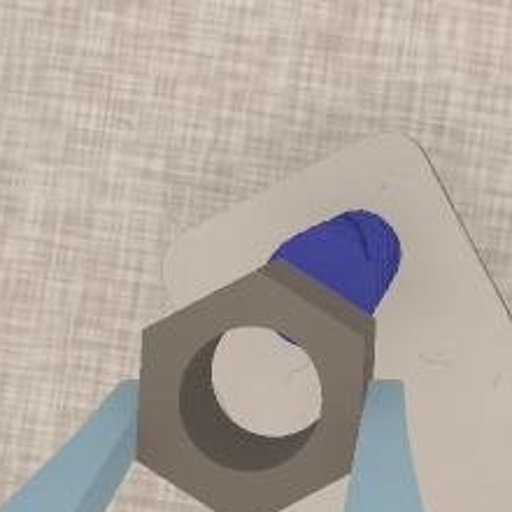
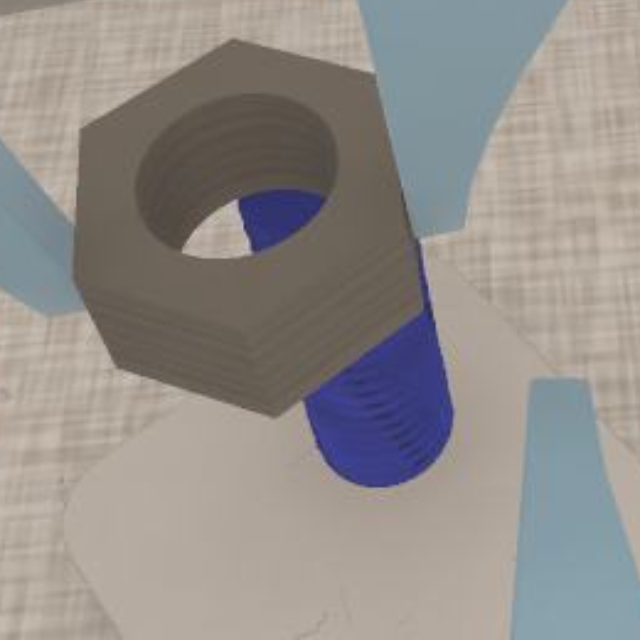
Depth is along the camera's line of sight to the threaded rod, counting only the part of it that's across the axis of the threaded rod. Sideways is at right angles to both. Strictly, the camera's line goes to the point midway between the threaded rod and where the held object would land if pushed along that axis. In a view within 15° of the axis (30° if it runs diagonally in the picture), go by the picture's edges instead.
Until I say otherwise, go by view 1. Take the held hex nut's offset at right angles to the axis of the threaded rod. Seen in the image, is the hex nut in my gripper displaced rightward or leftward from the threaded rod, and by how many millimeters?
Leftward, 6.5 mm
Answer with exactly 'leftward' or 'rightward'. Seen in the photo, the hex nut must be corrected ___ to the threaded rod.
rightward
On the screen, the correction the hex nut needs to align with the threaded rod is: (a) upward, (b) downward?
(a) upward
